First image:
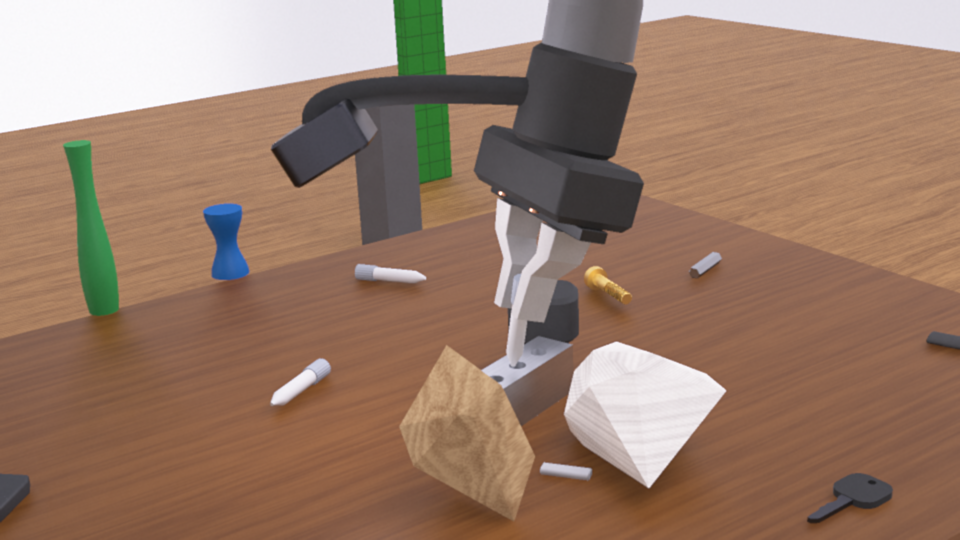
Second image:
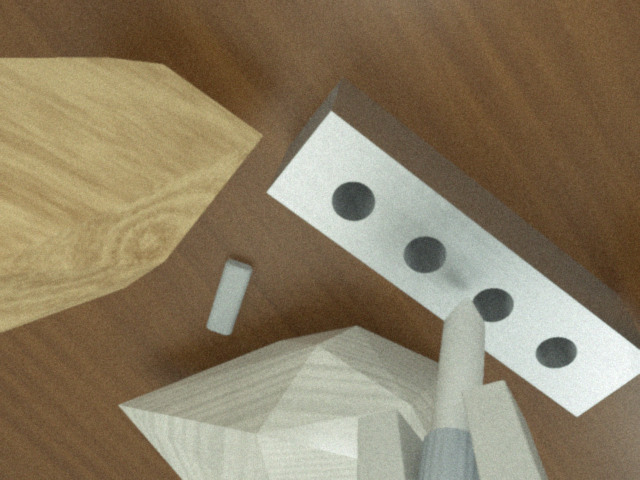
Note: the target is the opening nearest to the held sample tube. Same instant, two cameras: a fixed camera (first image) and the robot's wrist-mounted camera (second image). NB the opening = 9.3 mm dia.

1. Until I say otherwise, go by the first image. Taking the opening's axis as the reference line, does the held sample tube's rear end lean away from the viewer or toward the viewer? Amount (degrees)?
toward, 7.2°

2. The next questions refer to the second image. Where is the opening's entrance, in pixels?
(492, 305)

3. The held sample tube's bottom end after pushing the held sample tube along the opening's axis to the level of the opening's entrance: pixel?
(465, 294)

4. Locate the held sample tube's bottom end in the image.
(466, 301)

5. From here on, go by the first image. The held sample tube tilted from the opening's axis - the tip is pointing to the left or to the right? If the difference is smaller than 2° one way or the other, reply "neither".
left

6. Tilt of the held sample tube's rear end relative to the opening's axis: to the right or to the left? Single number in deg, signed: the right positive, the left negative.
+8.5

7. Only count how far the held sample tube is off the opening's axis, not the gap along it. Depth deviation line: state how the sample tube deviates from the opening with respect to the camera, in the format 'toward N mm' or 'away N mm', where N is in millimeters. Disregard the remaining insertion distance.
toward 6.2 mm

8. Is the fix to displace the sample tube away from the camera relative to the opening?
Yes

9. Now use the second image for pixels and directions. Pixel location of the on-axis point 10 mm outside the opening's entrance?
(498, 332)

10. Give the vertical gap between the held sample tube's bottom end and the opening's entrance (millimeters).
2.9 mm

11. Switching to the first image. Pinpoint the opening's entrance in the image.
(517, 365)

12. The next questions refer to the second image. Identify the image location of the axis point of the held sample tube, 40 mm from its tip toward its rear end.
(452, 459)

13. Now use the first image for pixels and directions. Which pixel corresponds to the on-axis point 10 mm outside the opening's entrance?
(516, 347)

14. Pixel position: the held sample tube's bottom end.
(512, 365)

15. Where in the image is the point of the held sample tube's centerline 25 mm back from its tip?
(518, 323)

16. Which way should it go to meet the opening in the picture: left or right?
Right

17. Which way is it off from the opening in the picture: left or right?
Left

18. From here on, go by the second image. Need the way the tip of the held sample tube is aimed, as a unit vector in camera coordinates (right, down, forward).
[0.24, -0.59, 0.77]

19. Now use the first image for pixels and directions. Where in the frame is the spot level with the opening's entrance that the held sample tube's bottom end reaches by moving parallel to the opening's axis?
(513, 370)

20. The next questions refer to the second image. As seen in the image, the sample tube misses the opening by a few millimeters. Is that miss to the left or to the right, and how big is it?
To the left, 5.3 mm

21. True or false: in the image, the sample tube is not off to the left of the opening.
False

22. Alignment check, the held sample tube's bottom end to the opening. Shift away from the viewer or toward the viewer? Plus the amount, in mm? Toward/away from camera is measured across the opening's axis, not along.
away, 4.0 mm

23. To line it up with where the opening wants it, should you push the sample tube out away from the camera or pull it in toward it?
Push out
